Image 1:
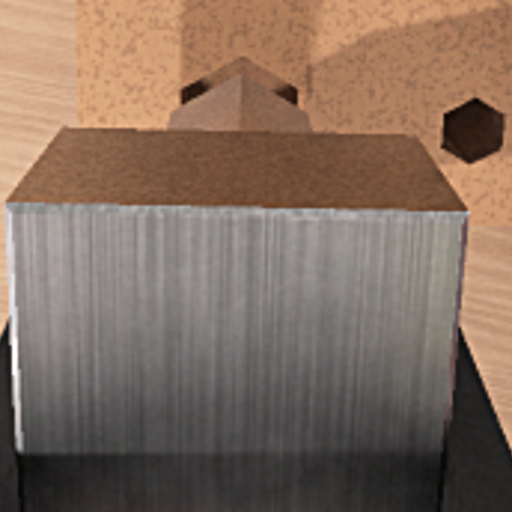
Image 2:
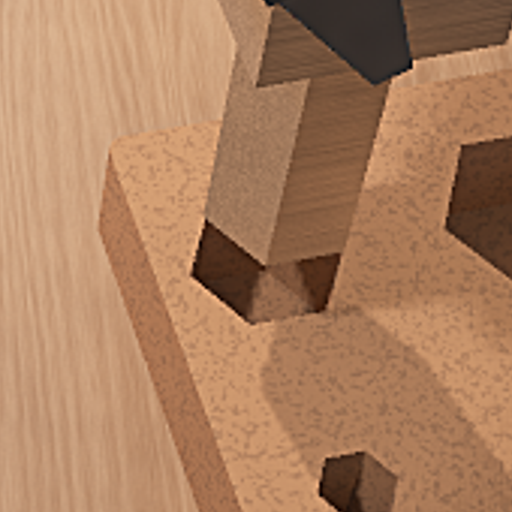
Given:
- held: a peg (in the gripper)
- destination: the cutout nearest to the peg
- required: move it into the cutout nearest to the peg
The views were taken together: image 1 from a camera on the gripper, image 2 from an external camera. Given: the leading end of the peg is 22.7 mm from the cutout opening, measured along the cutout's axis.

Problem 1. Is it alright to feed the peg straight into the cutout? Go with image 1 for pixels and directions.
Yes. It's lined up and straight, so push it straight in.
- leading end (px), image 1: (239, 149)
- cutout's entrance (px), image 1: (241, 126)
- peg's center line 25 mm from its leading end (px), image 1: (238, 182)
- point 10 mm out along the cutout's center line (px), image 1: (240, 136)
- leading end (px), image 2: (281, 202)
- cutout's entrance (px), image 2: (266, 261)
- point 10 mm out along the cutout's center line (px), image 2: (273, 236)
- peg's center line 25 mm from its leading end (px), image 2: (297, 134)
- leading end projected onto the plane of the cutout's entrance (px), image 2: (267, 260)
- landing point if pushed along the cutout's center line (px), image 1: (240, 125)
